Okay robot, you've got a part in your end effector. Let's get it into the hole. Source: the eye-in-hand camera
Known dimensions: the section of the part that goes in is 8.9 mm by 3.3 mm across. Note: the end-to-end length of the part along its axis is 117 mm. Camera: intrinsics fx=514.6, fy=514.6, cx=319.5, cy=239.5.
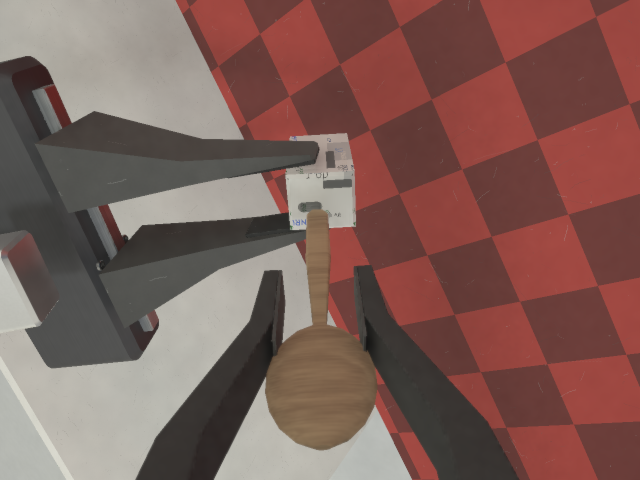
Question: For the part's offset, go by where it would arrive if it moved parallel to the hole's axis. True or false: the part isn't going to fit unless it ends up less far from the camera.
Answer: True
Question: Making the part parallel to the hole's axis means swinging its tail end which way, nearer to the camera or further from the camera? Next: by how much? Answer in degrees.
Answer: 0°
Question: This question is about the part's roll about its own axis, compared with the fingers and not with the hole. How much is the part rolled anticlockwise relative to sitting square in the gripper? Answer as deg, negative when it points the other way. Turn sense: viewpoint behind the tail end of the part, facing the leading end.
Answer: 0
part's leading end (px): (317, 211)
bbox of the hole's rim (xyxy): [297, 201, 322, 212]
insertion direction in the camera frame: [-0.01, -0.48, 0.88]
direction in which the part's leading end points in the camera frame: [-0.01, -0.48, 0.88]
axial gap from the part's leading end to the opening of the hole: 0 mm
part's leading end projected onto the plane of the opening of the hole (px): (317, 211)
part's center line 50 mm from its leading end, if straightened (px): (318, 277)
